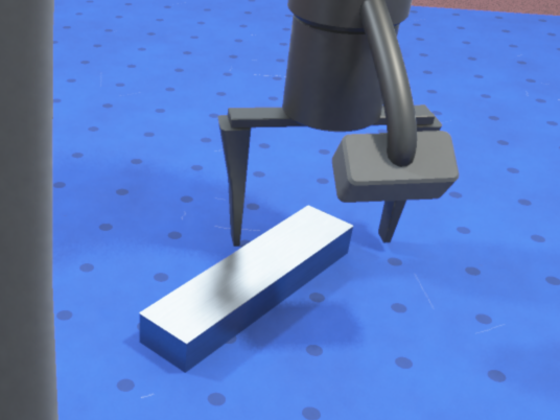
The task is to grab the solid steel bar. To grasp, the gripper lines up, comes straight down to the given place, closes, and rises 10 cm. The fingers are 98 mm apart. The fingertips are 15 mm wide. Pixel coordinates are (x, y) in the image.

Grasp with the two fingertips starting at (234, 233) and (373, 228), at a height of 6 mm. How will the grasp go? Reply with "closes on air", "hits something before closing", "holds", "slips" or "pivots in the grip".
slips
